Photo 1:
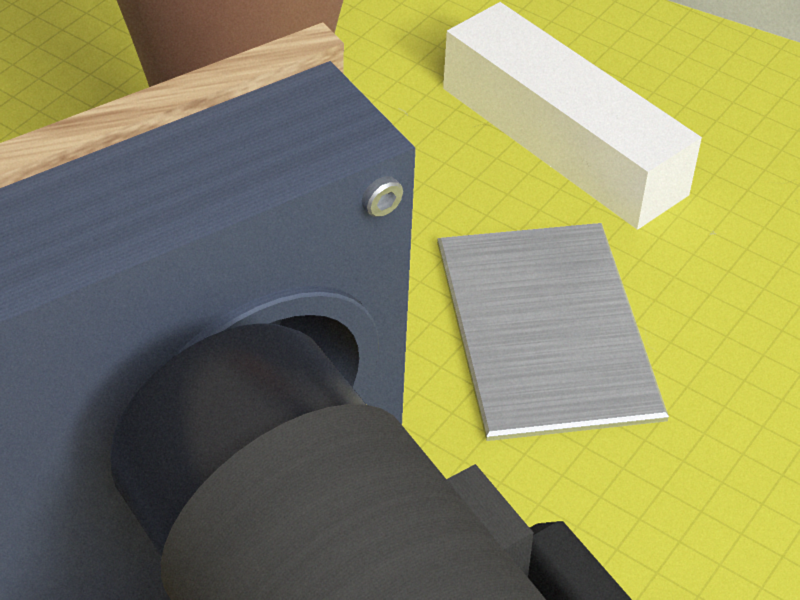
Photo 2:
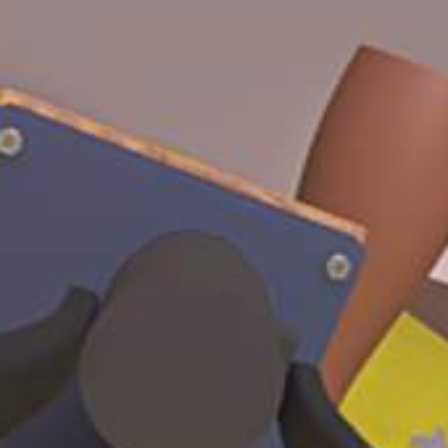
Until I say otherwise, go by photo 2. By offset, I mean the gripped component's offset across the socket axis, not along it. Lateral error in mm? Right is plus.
-5.9 mm

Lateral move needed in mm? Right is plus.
5.9 mm

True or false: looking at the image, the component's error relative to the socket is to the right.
False

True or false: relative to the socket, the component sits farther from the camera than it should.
False

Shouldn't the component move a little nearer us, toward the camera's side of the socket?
No
